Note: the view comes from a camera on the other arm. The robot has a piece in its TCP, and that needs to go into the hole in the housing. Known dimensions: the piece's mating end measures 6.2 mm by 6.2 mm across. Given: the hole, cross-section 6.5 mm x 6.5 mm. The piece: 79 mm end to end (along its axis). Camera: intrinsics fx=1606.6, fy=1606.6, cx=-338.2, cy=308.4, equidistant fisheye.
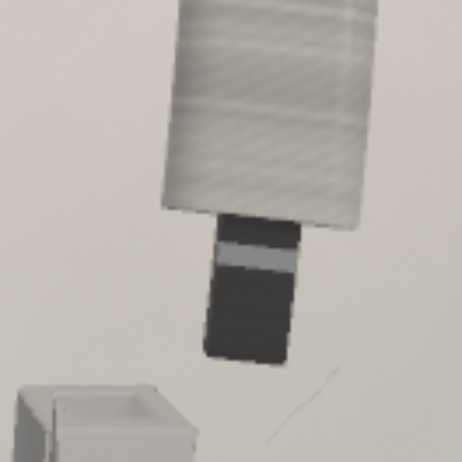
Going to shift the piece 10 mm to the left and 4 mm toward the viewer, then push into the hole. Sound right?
Not yet. Tilt the piece's rear end 11 deg toward the viewer, pivoting on its leading end. Turn it 17 deg anticlockwise, as seen from its rear end. Then make that move, and guide it straight in.
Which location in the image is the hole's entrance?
[105, 404]
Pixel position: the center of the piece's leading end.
[242, 359]
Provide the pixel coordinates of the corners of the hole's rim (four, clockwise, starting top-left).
[54, 392], [133, 392], [158, 417], [75, 418]
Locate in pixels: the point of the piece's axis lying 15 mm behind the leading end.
[264, 166]
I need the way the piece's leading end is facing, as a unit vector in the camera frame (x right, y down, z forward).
[-0.10, 0.99, 0.07]
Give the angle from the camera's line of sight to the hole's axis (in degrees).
73 deg
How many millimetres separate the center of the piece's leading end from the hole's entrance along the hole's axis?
3 mm
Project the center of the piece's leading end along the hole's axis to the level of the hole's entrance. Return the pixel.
[238, 400]
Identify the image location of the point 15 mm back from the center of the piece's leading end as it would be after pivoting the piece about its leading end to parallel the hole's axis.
[259, 167]
